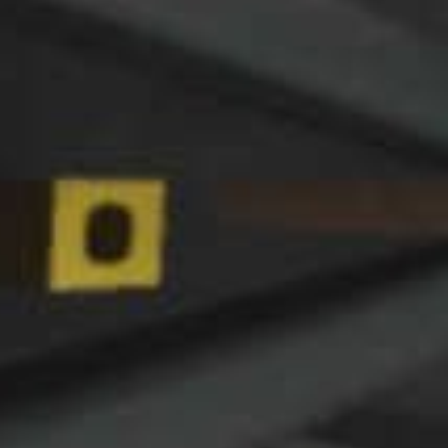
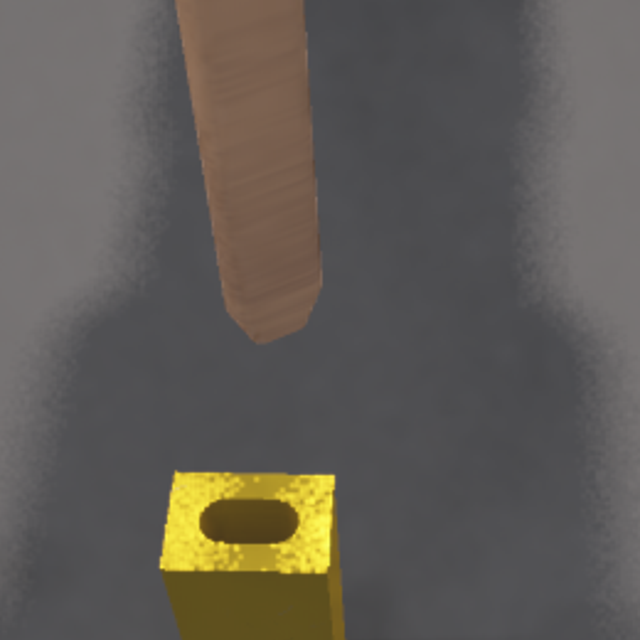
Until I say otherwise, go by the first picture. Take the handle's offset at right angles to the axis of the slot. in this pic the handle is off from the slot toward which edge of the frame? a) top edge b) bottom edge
a

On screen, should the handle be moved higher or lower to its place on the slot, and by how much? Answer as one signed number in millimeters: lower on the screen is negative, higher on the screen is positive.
-5.1 mm

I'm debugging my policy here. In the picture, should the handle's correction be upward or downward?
Downward

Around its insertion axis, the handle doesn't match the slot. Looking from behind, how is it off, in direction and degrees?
Counter-clockwise by 30.2°

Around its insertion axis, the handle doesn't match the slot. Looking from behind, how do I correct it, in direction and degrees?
Clockwise by 30.2°

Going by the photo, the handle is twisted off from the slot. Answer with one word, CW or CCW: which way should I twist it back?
CW
